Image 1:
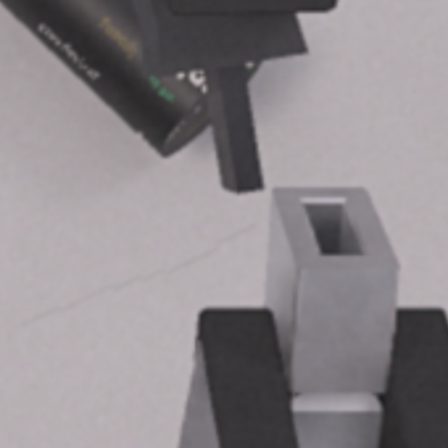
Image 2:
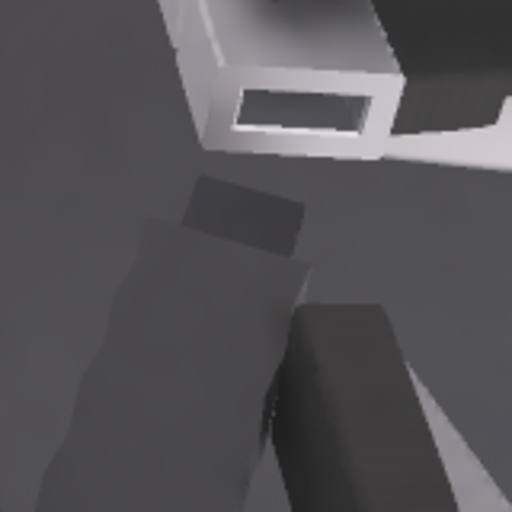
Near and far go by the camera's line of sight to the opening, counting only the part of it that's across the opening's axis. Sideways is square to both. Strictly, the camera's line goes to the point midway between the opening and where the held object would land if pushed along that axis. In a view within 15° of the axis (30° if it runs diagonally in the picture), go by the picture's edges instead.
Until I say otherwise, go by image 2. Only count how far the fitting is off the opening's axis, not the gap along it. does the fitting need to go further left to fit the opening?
no
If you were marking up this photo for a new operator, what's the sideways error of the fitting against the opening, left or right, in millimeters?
Left, 6 mm
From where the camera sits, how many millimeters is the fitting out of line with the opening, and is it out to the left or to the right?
6 mm, to the left
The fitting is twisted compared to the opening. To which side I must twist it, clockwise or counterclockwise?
Clockwise
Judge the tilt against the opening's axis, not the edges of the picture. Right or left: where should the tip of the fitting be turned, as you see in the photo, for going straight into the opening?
left
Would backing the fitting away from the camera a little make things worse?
Yes
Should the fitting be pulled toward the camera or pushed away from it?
pulled
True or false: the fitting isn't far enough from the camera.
False
